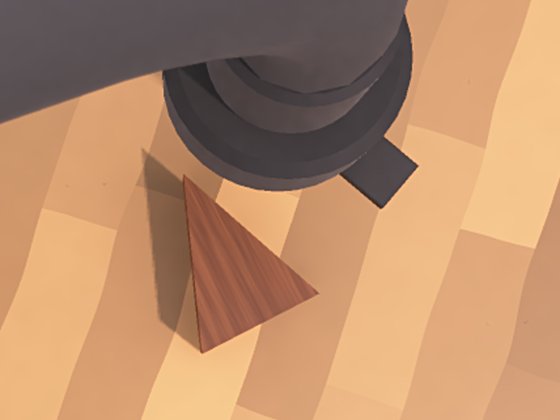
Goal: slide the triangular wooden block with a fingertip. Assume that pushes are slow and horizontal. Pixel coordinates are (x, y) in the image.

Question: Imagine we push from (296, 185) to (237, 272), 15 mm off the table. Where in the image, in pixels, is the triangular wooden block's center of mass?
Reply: (233, 274)

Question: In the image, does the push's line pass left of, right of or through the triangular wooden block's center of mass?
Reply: Through it

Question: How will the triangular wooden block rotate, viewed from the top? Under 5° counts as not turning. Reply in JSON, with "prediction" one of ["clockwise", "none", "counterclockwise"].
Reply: {"prediction": "none"}
